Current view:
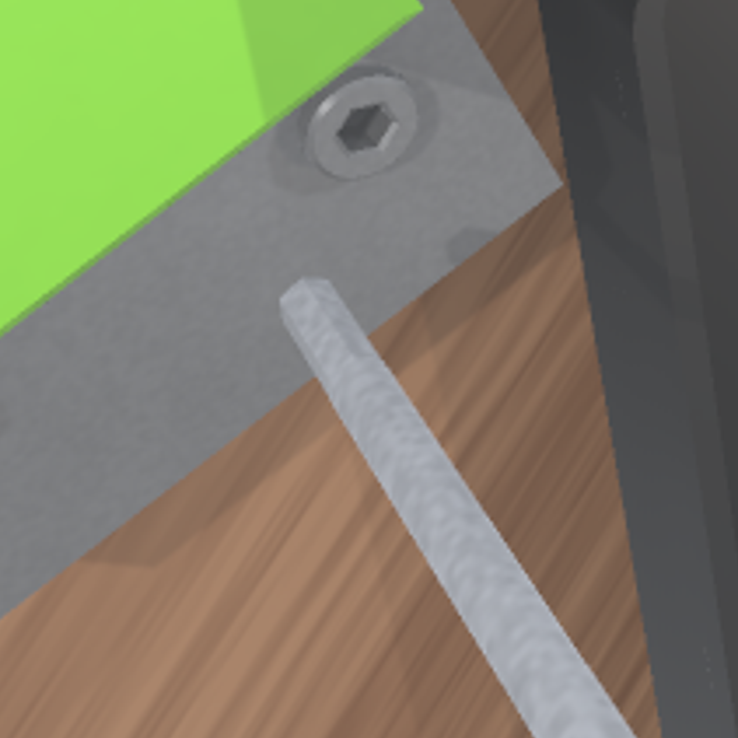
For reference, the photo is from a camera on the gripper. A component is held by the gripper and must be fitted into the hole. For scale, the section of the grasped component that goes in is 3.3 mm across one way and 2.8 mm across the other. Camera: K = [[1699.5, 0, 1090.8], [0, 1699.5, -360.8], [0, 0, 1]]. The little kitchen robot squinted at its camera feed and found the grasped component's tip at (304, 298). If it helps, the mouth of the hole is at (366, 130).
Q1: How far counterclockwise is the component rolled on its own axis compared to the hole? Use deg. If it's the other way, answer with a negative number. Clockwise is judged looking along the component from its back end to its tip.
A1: -21
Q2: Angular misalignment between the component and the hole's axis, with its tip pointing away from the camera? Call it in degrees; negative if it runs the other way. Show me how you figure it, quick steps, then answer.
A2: If it were straight, the component would be seen about 37° from end-on
It's seen about 36° from end-on
Its back end leans 37 - 36 = 1° closer to the camera, so its tip points farther from the camera
Answer: 1
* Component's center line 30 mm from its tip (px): (497, 601)
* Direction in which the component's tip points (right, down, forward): [-0.65, -0.21, 0.73]
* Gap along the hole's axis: 11.6 mm
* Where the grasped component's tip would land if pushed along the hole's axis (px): (248, 209)
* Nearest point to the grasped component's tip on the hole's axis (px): (429, 210)
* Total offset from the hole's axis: 8.4 mm
